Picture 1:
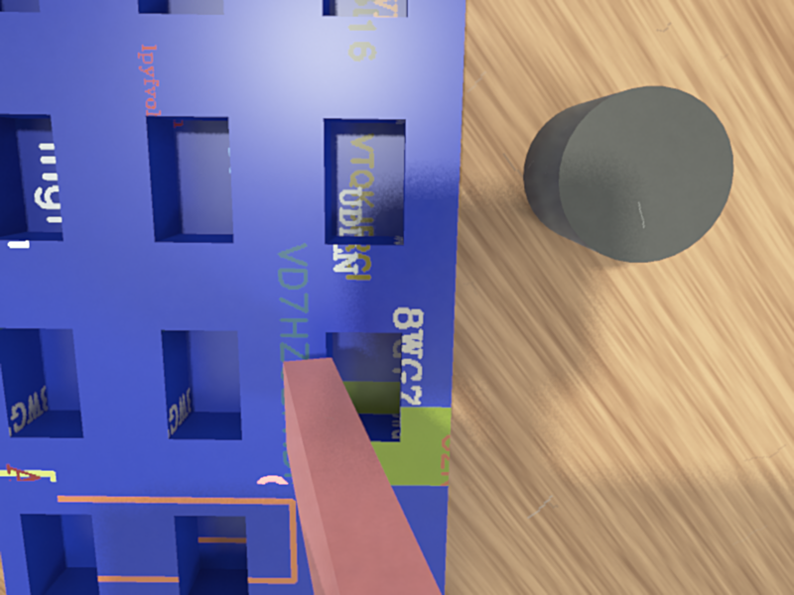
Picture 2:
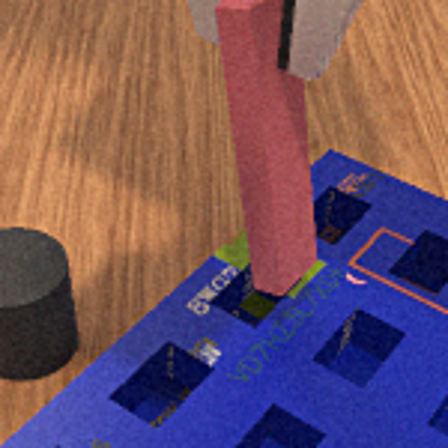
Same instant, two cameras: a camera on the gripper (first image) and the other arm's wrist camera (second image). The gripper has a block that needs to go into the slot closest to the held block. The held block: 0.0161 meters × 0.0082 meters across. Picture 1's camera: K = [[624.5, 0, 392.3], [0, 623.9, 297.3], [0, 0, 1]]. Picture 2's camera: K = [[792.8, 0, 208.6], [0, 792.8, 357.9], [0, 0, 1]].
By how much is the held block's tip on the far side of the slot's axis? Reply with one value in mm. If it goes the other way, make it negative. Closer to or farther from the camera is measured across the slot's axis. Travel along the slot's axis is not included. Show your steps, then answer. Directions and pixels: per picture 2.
Picture 2: tip at (286, 277), slot at (256, 290)
Picture 1: tip at (308, 401), slot at (363, 388)
Let g be the gap along the axis, d the offset away from picture 2's camera, and s the offset to the right in picture 2
s ≈ 7.1 mm
In picture 2 it looks 4.0 mm out along the axis: 0.71 g + 0.71 d - 0.02 s = 4.0
In picture 1 it looks -9.4 mm across the axis (right is positive): 0.58 d - 0.82 s = -9.4
Solving: g = 12.0 mm, d = -6.2 mm
Answer: -6.2
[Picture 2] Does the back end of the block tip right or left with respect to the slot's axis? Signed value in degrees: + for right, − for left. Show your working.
Tip at (286, 277)
50 mm back along its center line: (265, 78)
If it were straight, that would be at (313, 95)
The difference has a component of 50.3 px left
At about 4.95 px/mm, that's 50.3 / 4.95 = 10.2 mm
Its back end leans asin(10.2 / 50) = 12° that way, so its tip points right
Answer: -12
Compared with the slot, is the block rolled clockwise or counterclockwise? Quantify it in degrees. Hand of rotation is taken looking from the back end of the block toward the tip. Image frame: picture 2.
Counterclockwise, 1 deg
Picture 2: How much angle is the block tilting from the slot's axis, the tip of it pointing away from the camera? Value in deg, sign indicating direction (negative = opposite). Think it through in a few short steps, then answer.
If it were straight, the block would be seen about 46° from end-on
It's seen about 55° from end-on
Its back end leans 55 - 46 = 9° farther from the camera, so its tip points closer to the camera
Answer: -9
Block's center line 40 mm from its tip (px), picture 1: (350, 540)
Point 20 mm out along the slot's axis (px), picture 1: (358, 432)
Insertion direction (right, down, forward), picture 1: [0.00, -0.22, 0.98]
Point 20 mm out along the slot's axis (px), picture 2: (262, 232)
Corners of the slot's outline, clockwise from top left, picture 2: (208, 302), (257, 255), (302, 279), (254, 328)
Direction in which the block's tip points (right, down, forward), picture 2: [0.15, 0.76, 0.64]
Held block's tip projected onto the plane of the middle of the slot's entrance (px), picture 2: (281, 310)
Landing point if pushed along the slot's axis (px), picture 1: (316, 378)
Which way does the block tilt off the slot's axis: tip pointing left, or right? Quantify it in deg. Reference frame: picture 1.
Left, 14 deg
